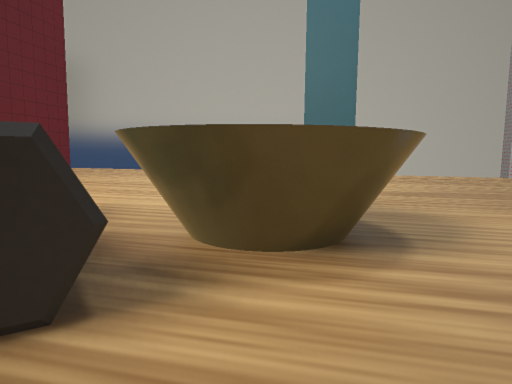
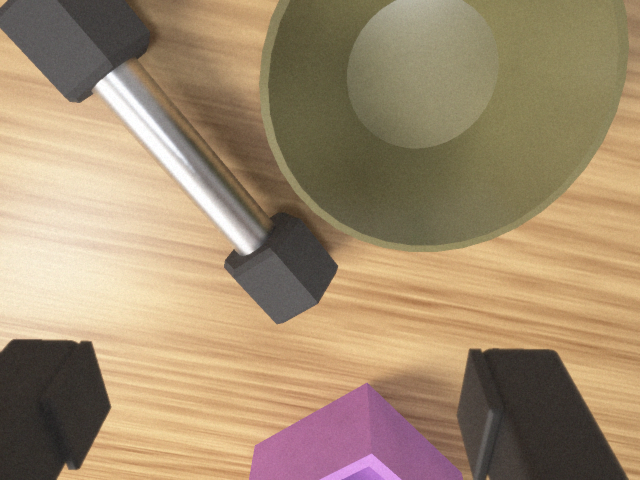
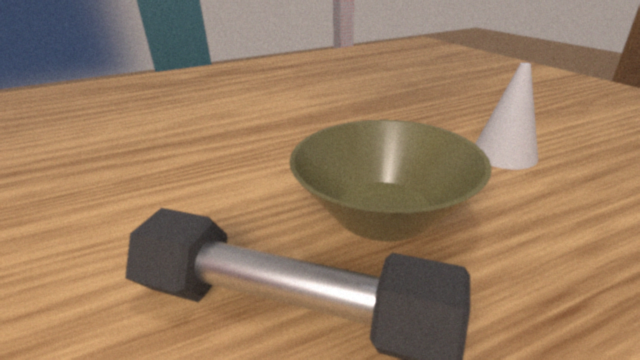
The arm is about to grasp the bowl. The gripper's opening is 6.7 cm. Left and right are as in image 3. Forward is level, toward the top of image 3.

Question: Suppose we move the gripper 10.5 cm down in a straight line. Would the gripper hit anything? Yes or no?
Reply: No
